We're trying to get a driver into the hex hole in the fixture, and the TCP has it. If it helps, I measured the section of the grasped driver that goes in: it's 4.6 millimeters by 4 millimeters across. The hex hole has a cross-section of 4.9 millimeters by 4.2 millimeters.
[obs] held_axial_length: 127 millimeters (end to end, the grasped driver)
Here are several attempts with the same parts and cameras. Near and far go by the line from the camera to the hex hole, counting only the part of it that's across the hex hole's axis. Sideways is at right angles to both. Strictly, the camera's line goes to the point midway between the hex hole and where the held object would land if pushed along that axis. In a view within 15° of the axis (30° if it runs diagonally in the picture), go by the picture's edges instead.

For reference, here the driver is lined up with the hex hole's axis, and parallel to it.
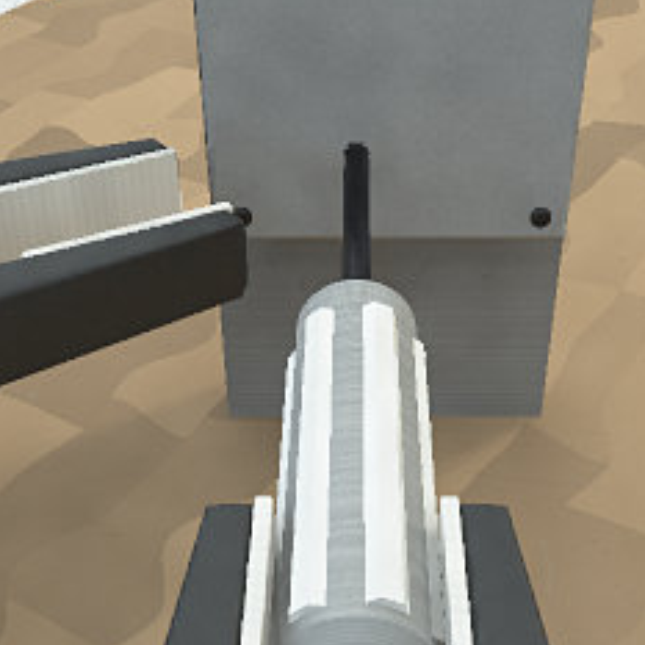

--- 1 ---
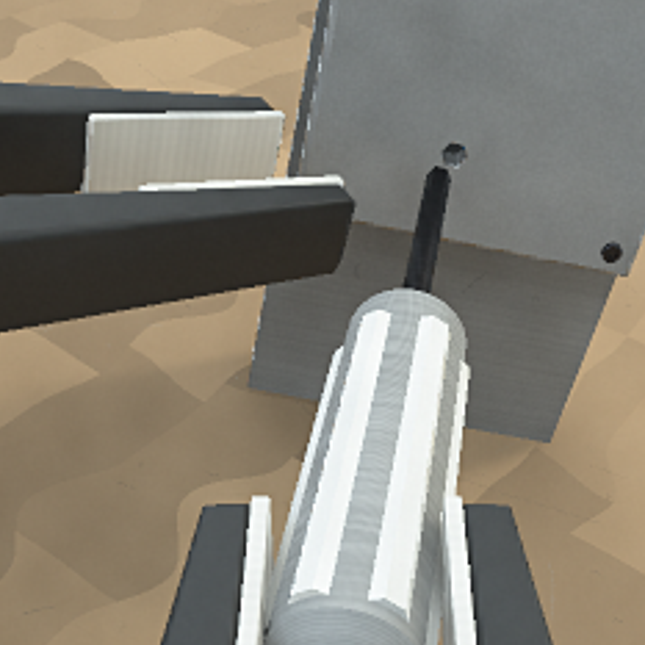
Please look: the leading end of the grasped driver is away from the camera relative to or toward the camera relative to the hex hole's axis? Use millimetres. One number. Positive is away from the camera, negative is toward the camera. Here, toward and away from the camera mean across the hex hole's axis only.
2.1
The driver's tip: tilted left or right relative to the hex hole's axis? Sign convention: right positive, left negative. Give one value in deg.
6
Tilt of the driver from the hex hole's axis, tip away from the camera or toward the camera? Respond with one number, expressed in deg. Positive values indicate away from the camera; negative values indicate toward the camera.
2

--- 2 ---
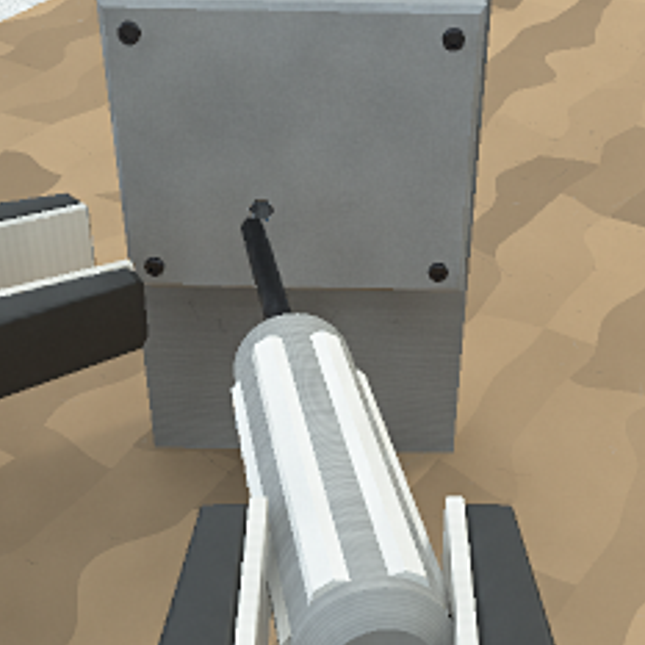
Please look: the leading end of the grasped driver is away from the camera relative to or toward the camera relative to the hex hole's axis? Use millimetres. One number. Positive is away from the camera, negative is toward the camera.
-0.9
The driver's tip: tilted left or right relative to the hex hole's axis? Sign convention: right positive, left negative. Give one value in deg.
-9
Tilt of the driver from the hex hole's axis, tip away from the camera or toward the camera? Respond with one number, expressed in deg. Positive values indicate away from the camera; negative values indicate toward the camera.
9

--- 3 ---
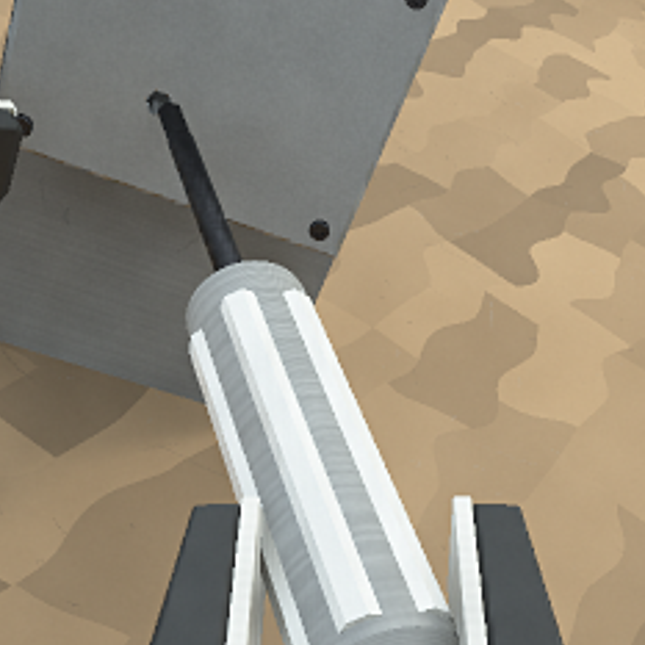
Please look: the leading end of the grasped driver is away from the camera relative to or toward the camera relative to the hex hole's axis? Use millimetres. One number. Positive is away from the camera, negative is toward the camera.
-1.6
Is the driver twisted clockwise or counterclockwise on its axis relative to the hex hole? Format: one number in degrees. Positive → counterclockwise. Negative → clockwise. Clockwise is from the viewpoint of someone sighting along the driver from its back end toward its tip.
2
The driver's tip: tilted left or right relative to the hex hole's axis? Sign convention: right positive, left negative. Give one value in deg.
-18

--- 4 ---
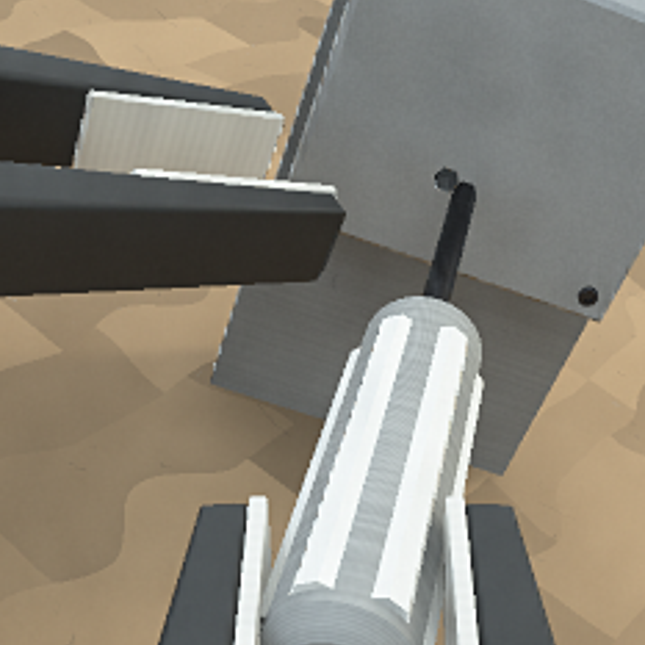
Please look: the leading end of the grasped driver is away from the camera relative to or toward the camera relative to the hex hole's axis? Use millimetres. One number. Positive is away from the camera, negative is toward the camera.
1.3
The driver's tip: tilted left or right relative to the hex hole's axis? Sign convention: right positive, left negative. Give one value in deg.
7
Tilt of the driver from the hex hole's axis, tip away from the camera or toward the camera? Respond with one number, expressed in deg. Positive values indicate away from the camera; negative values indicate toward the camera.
3

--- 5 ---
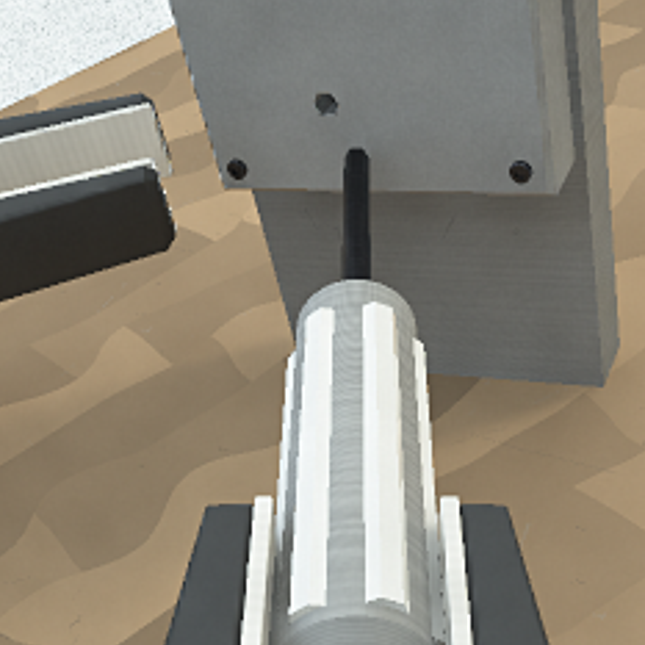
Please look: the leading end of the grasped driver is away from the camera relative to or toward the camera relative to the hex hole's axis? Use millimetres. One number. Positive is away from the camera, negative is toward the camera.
3.6
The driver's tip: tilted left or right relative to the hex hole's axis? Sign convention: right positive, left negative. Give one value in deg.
-14
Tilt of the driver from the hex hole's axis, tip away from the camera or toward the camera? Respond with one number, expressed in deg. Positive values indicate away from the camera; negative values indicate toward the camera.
17

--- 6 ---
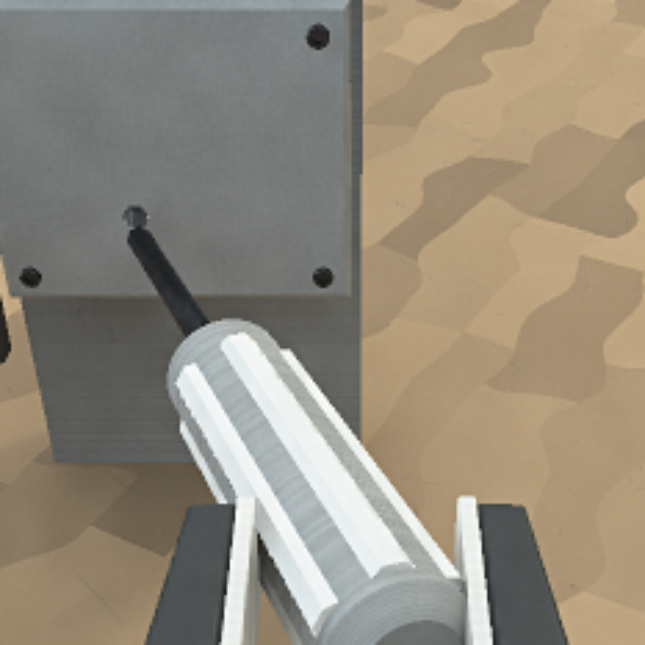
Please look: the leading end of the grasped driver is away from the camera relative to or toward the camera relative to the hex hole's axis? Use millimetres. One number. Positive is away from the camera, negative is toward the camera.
0.0
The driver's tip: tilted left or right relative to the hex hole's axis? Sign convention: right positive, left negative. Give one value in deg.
-17
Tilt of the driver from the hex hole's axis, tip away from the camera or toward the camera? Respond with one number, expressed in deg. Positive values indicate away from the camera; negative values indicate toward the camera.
14

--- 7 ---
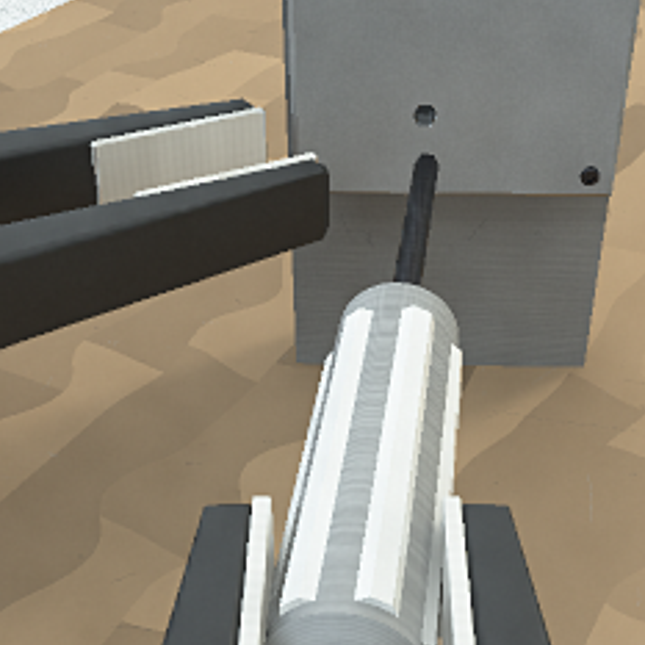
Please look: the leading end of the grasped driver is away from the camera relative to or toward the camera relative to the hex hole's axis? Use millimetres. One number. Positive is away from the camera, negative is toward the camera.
-3.6
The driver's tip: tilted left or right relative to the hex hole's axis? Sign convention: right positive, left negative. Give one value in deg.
5
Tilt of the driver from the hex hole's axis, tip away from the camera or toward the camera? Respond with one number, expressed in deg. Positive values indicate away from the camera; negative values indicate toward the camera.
1
